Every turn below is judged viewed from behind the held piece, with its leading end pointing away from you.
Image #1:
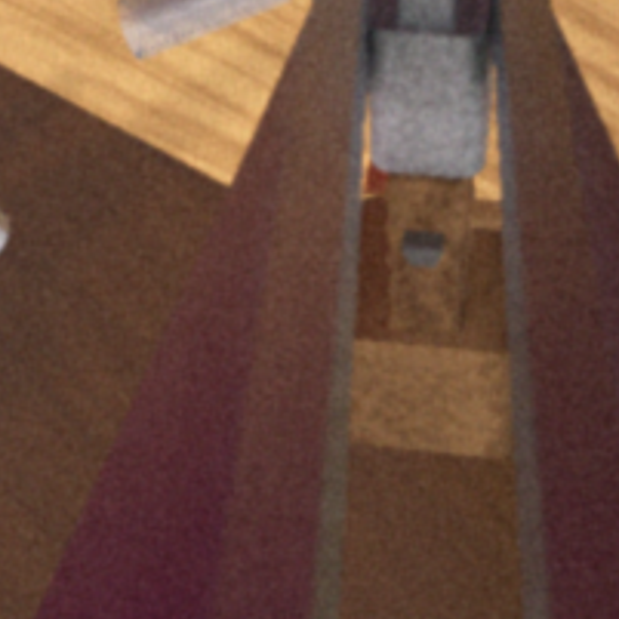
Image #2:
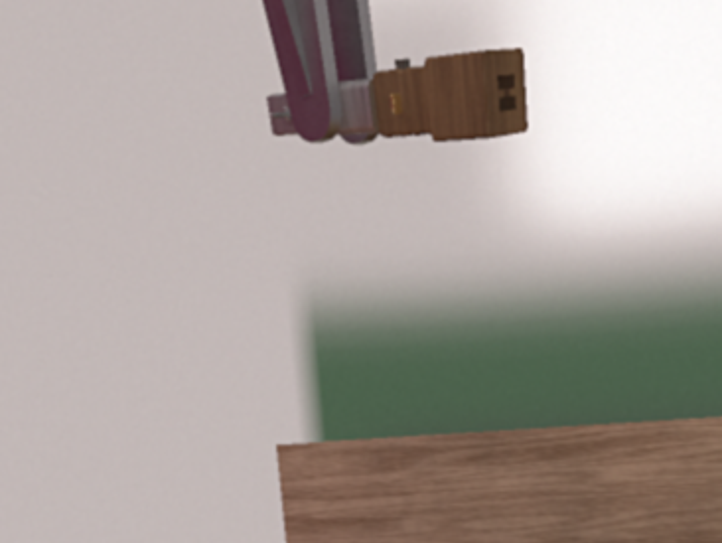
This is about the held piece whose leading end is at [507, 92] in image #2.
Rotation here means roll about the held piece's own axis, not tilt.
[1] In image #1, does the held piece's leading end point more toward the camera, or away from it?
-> away
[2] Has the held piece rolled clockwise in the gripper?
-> yes
